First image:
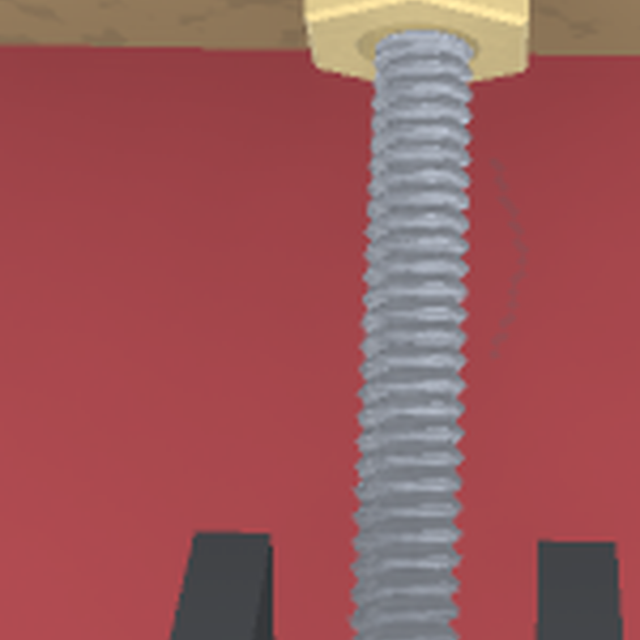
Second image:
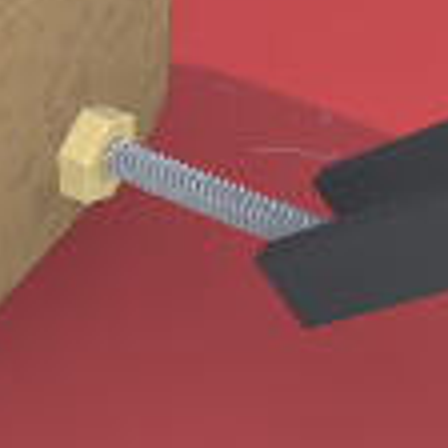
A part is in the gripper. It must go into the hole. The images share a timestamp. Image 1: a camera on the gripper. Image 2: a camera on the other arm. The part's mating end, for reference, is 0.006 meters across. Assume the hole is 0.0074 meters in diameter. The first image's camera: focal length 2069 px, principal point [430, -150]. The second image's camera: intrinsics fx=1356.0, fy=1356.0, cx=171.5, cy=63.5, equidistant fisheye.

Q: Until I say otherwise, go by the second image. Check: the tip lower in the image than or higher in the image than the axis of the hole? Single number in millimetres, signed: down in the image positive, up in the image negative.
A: -0.6
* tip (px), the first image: [423, 47]
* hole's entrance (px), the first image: [418, 47]
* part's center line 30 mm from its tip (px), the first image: [405, 574]
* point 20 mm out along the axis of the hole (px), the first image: [405, 383]
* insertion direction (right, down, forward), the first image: [0.03, -0.88, 0.47]
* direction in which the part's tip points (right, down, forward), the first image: [0.03, -0.88, 0.47]
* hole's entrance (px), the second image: [111, 160]
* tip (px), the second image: [113, 156]
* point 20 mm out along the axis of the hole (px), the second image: [231, 208]
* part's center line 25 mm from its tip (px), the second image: [265, 217]
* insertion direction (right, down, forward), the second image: [-0.87, -0.31, 0.39]
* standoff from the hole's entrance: 0.2 mm
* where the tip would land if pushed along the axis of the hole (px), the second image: [113, 156]
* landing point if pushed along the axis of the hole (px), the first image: [423, 44]
